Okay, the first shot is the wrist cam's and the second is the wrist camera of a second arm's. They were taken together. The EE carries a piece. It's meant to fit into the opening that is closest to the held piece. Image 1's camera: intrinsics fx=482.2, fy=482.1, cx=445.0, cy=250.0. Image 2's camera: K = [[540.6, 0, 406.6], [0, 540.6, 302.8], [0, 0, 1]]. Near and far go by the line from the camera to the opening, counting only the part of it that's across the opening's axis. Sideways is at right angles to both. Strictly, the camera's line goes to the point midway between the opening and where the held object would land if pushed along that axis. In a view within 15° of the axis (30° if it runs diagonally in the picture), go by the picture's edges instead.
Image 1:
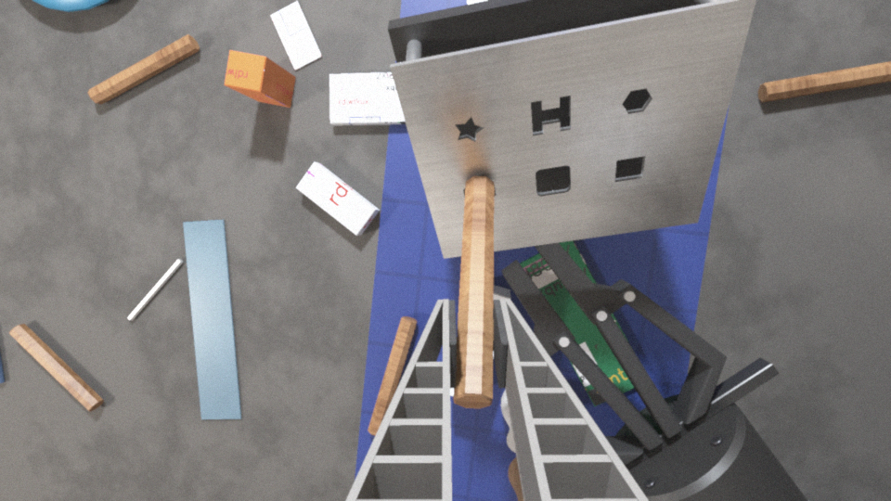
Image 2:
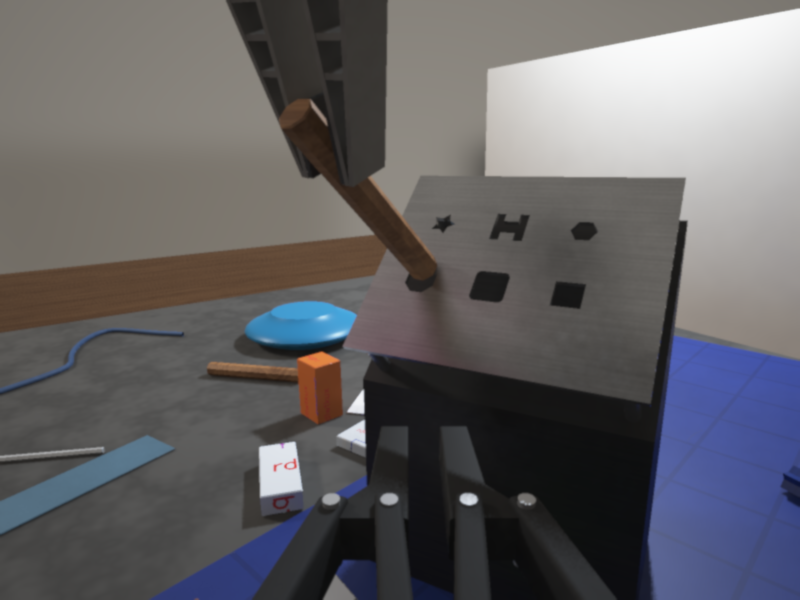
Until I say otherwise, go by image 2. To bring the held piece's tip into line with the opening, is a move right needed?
No
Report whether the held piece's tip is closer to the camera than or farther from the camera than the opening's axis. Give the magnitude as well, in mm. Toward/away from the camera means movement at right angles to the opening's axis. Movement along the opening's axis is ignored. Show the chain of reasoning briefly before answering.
Image 2: leading end at [424, 268], opening at [420, 278]
Image 1: leading end at [479, 185], opening at [479, 192]
Let g be the gap along the axis, d the offset away from image 2's camera, and s the offset to the right in image 2
s ≈ 3.2 mm
In image 2 it looks 2.6 mm out along the axis: 0.66 g + 0.75 d - 0.01 s = 2.6
In image 1 it looks -2.7 mm out along the axis: 0.64 g - 0.54 d - 0.54 s = -2.7
Solving: g = 0.8 mm, d = 2.8 mm
So: Farther, 2.8 mm
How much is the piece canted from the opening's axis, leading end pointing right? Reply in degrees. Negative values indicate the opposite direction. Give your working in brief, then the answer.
Leading end at [424, 268]
50 mm back along its center line: [353, 183]
If it were straight, that would be at [373, 169]
The difference has a component of 24.1 px left
At about 3.32 px/mm, that's 24.1 / 3.32 = 7.3 mm
Its rear end leans asin(7.3 / 50) = 8° that way, so its leading end points right
So: 8
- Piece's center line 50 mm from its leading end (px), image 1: [475, 305]
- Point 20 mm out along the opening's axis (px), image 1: [483, 230]
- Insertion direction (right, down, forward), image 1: [-0.02, -0.72, 0.69]
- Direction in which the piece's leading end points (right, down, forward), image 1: [0.07, -0.80, 0.60]
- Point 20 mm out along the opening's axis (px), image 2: [402, 245]
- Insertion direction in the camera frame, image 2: [0.33, 0.55, 0.77]
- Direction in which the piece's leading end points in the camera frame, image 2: [0.46, 0.47, 0.76]
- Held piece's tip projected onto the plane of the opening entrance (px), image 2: [425, 270]
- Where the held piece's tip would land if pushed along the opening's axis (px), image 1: [479, 183]
